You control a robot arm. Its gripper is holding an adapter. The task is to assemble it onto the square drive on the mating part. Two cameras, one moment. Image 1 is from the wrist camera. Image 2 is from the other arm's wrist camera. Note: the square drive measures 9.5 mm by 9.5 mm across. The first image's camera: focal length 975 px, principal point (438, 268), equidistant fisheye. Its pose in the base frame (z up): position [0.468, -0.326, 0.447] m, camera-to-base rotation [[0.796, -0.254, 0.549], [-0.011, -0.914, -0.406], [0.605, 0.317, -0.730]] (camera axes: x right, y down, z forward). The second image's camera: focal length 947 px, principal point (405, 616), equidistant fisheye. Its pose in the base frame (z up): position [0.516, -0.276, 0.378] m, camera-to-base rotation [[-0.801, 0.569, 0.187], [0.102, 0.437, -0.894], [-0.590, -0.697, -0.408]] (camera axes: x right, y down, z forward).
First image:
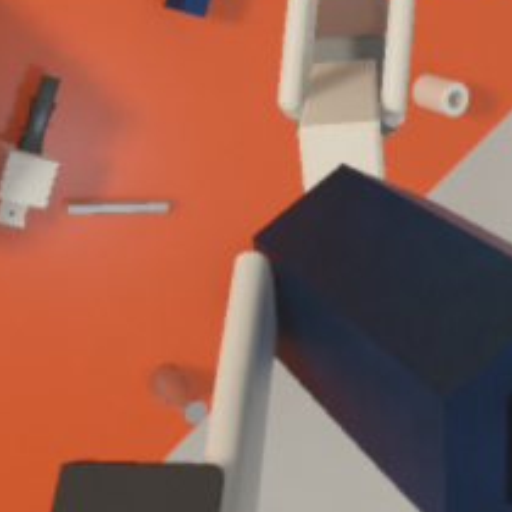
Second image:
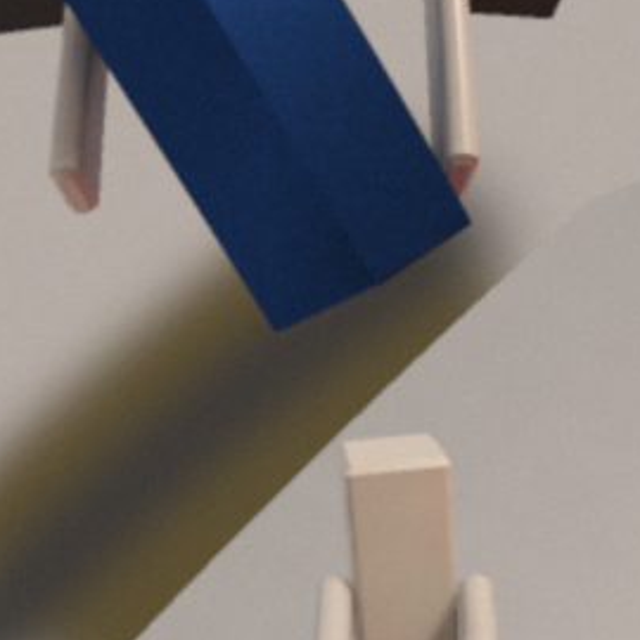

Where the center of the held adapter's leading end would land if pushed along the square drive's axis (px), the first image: (348, 214)
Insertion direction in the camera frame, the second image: [0.06, 0.89, 0.44]
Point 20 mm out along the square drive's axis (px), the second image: (375, 232)
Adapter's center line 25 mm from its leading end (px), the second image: (233, 46)
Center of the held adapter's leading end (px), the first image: (347, 269)
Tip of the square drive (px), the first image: (342, 164)
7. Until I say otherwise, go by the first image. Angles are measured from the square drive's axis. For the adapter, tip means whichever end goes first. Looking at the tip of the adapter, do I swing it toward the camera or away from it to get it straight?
Toward
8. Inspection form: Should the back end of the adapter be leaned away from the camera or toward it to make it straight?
The back end should be leaned 4° away from the camera.
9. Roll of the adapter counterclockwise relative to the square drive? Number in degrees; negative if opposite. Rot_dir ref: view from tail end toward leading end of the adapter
-3
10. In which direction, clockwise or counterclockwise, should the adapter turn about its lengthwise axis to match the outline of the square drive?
Counterclockwise
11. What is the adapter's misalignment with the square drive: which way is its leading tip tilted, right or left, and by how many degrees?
Left, 25 degrees
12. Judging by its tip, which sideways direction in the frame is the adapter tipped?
Left
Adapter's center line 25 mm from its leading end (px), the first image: (474, 366)
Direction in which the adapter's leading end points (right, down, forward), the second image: [0.48, 0.75, 0.45]
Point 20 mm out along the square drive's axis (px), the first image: (339, 227)
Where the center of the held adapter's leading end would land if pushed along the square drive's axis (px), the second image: (380, 432)
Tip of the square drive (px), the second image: (390, 448)
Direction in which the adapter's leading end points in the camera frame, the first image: [-0.50, -0.32, 0.81]
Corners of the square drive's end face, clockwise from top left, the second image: (343, 442), (427, 433), (442, 456), (350, 466)
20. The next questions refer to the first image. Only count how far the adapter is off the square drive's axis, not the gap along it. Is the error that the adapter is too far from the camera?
Yes
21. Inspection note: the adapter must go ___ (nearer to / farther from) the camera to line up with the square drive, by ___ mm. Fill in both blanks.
Nearer to, 6.2 mm
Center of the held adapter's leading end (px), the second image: (369, 270)
